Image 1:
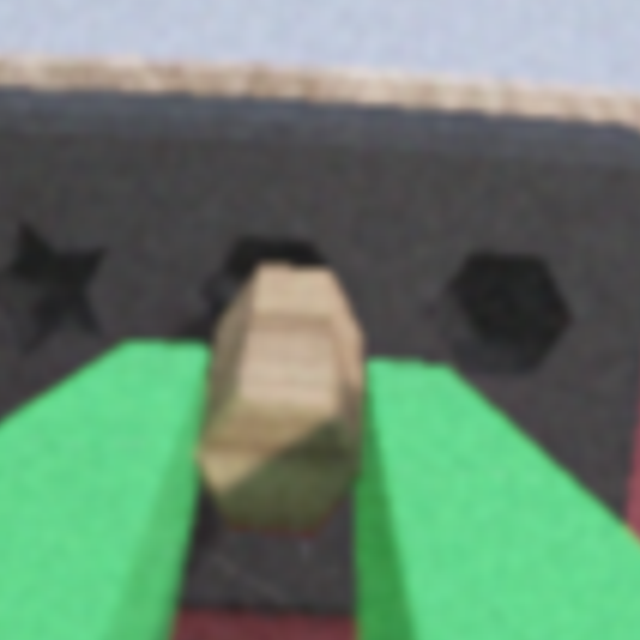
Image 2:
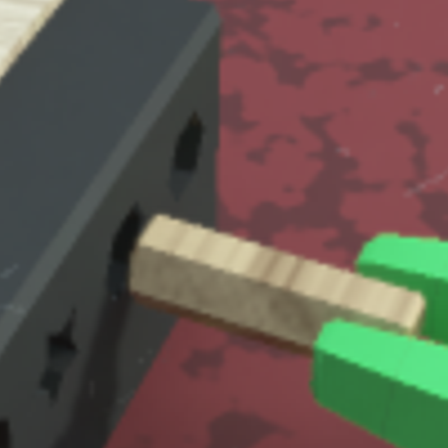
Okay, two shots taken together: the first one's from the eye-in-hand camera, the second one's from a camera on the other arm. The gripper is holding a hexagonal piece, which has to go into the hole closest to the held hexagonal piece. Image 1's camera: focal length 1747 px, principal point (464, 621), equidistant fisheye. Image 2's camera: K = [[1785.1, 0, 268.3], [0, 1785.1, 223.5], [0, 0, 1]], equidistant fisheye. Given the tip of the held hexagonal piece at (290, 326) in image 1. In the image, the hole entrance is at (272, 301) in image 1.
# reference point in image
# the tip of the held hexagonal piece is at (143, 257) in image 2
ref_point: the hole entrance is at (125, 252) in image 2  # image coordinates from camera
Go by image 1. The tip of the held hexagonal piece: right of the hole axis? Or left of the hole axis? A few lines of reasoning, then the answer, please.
Tip at (290, 326), hole at (272, 301)
Gap along the axis ≈ 2.0 mm
Pushed straight in, it lands at (290, 322)
Its miss has a component of 17.0 px right
Scale that way ≈ 9.19 px/mm
Offset = 17.0 / 9.19 = 1.8 mm
Answer: right

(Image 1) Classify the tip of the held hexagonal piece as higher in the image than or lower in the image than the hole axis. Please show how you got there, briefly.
Tip at (290, 326), hole at (272, 301)
Gap along the axis ≈ 2.0 mm
Pushed straight in, it lands at (290, 322)
Its miss has a component of 21.9 px down in the image
Scale that way ≈ 8.91 px/mm
Offset = 21.9 / 8.91 = 2.5 mm
Answer: lower
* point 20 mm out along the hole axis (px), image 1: (268, 347)
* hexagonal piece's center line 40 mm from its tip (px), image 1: (279, 447)
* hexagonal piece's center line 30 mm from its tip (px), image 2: (321, 313)
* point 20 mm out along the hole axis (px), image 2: (245, 286)
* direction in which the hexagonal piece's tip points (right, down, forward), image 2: [-0.93, -0.28, 0.23]
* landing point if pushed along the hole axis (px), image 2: (131, 254)
